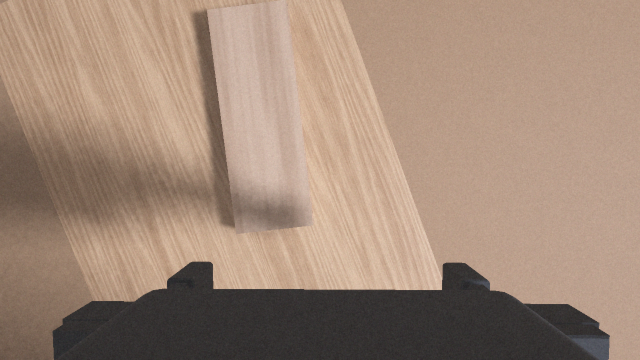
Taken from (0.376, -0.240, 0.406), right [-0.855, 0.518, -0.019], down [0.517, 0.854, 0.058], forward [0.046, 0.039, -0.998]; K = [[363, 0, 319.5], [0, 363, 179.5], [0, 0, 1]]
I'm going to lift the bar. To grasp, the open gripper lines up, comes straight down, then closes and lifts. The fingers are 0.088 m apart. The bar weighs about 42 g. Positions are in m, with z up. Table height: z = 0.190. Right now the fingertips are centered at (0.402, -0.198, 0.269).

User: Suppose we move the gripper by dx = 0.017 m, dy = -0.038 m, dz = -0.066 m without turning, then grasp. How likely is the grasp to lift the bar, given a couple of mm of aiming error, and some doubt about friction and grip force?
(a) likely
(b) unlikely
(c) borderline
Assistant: c
